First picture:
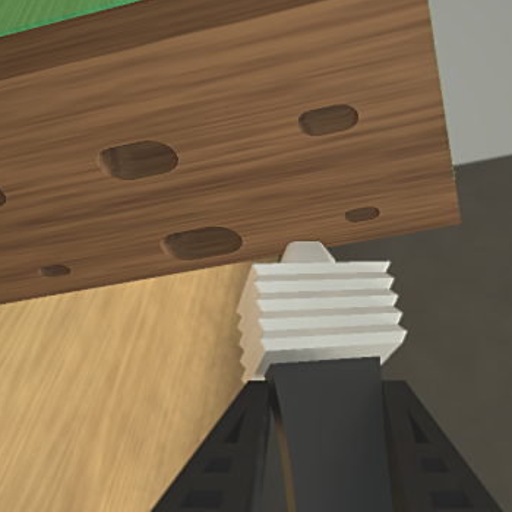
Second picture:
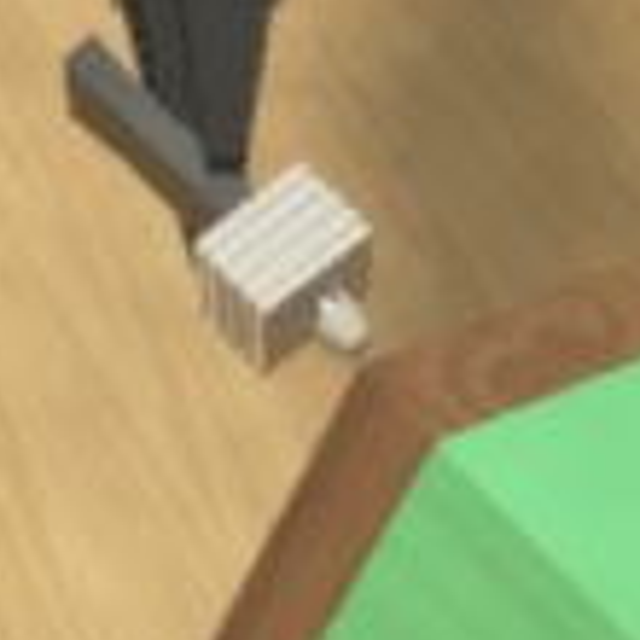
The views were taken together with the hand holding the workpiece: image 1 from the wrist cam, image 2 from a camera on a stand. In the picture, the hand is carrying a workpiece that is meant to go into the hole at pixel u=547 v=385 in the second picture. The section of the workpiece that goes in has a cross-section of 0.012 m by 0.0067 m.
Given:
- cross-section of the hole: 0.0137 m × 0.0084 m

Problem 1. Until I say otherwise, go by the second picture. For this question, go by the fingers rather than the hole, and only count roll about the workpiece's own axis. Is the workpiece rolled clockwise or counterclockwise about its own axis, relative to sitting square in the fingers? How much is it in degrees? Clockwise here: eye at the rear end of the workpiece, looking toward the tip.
Clockwise, 15°
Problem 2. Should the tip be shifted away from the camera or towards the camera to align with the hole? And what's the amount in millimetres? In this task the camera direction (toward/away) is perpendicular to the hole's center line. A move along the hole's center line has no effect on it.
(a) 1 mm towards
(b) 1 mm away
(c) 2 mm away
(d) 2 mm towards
c
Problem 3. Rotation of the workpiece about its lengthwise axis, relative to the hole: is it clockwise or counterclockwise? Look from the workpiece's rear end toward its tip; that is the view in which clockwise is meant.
Clockwise
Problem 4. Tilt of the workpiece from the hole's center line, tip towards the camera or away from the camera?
Away
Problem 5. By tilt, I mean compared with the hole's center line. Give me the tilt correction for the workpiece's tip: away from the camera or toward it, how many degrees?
Toward the camera, 8°
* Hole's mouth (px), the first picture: [327, 120]
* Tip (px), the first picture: [304, 246]
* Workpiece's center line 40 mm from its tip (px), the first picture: [335, 449]
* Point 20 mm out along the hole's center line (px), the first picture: [332, 192]
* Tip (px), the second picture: [359, 347]
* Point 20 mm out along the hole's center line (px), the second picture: [456, 297]
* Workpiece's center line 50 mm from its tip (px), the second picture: [142, 135]
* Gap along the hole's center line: 23 mm
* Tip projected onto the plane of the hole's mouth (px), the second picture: [461, 451]
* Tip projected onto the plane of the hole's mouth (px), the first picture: [302, 163]
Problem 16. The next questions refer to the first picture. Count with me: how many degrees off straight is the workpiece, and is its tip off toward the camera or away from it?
5 degrees, toward the camera.
